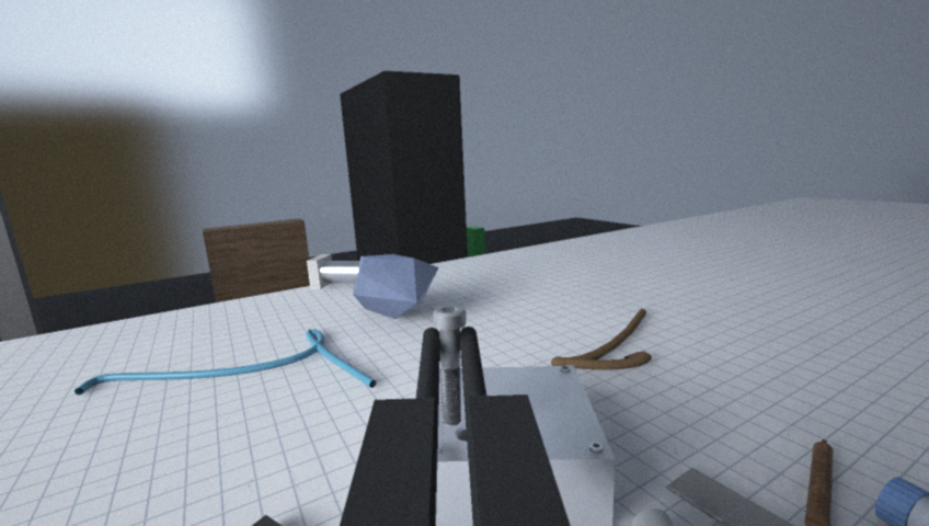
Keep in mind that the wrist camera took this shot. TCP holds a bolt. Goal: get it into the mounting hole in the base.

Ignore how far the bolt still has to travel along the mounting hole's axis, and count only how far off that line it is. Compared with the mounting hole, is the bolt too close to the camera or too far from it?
Too close

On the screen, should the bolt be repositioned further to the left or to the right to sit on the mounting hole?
It should be repositioned further to the right.

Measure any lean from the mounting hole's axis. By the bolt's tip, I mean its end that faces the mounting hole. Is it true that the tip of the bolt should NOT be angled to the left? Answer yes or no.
yes

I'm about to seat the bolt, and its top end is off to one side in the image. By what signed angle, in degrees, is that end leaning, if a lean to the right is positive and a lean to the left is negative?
2°
